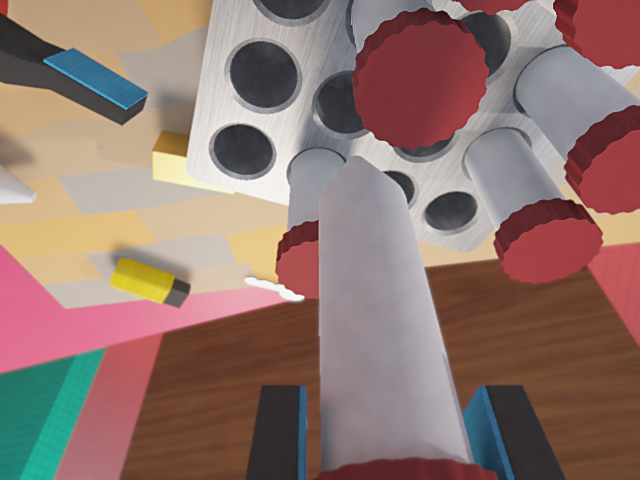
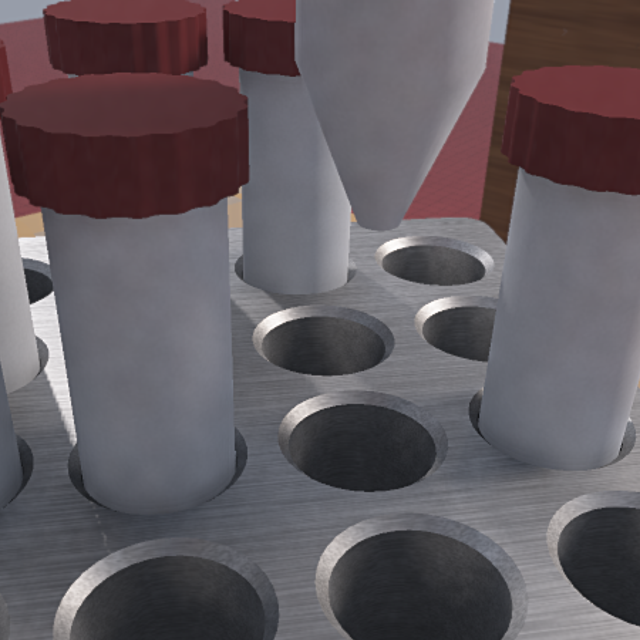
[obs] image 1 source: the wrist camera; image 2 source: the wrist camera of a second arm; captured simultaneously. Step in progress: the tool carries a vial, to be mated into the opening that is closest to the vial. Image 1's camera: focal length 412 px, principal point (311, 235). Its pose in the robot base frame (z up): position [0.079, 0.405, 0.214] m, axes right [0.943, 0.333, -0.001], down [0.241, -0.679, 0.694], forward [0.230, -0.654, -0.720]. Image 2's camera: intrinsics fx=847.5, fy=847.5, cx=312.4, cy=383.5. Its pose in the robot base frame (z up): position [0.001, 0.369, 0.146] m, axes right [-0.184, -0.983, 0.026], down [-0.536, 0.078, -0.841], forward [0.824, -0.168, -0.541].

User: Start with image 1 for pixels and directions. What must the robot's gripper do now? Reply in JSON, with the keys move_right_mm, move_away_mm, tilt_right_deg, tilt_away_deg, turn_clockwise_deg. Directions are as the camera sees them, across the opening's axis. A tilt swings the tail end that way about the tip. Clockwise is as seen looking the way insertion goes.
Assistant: {"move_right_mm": 0.0, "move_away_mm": 0.0, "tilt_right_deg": 0, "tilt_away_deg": 0, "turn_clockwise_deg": 0}
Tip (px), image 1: (356, 163)
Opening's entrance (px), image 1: (348, 107)
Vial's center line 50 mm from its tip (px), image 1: (370, 276)
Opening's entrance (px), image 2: (362, 436)
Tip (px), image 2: (378, 222)
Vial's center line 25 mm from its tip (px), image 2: (390, 50)
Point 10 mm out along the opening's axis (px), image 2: (366, 390)
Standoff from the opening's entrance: 40.6 mm
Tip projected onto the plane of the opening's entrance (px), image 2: (362, 436)
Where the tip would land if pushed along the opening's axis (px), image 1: (348, 107)
